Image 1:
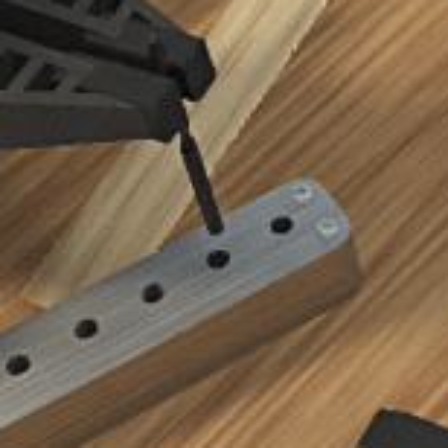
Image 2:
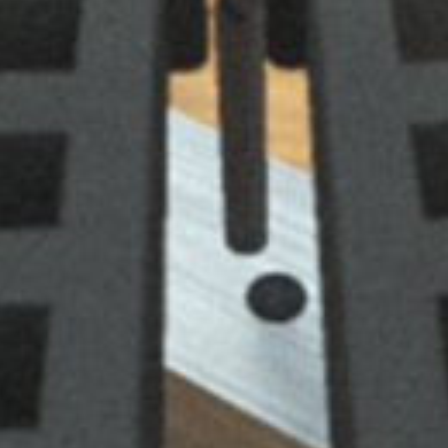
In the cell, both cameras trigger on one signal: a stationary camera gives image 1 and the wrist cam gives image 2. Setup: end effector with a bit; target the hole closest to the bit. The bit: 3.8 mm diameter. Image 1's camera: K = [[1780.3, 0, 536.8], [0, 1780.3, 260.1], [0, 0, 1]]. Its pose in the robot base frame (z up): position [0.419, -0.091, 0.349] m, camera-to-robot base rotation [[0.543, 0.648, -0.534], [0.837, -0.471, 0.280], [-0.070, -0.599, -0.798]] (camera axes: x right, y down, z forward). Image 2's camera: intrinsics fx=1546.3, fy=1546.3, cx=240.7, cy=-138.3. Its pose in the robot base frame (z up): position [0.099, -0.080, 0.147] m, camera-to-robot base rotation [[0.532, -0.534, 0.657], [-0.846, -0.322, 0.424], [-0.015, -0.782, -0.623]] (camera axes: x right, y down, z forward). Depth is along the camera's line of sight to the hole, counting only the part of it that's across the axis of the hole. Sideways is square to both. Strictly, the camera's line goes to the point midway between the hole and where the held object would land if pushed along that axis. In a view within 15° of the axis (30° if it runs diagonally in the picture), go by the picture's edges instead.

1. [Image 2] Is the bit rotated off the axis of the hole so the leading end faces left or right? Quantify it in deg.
1° right
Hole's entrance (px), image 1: (218, 259)
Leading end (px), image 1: (216, 230)
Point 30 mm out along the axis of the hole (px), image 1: (187, 173)
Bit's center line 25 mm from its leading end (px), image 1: (191, 156)
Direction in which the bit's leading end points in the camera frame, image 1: [0.07, 0.61, 0.79]
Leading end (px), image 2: (246, 240)
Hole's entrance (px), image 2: (276, 297)
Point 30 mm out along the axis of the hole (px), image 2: (276, 48)
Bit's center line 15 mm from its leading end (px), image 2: (242, 116)
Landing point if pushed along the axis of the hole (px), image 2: (247, 297)
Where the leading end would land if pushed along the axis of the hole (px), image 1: (223, 251)
